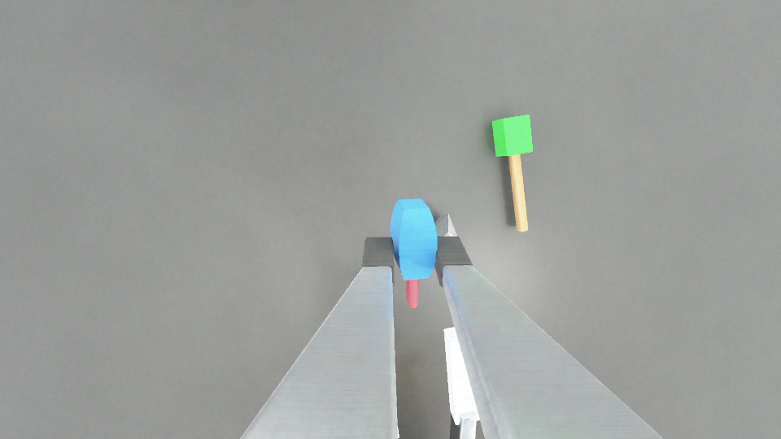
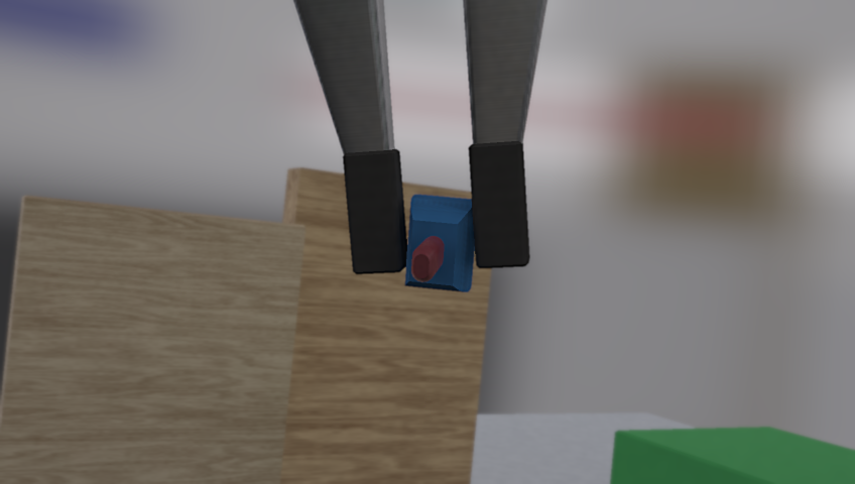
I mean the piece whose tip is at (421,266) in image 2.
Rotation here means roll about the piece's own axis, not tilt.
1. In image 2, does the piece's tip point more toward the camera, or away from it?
Toward

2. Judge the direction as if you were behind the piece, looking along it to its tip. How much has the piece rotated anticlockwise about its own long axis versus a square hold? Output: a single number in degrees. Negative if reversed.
9
